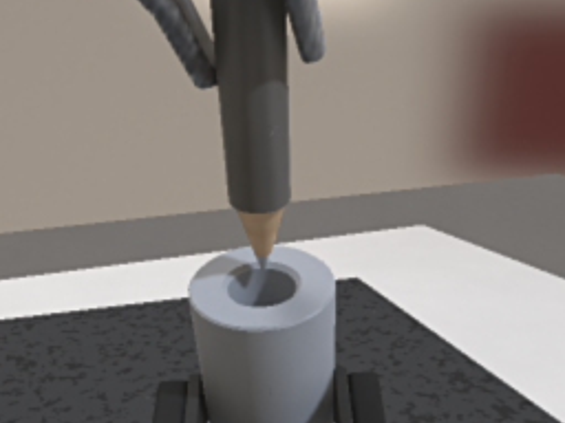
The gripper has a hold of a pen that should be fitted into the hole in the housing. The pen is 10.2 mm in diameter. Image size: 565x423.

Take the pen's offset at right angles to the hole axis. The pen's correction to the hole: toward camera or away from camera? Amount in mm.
Toward camera, 4 mm.
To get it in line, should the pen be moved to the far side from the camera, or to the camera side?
To the camera side, 4 mm.
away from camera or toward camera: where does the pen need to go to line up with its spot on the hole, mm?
toward camera, 4 mm
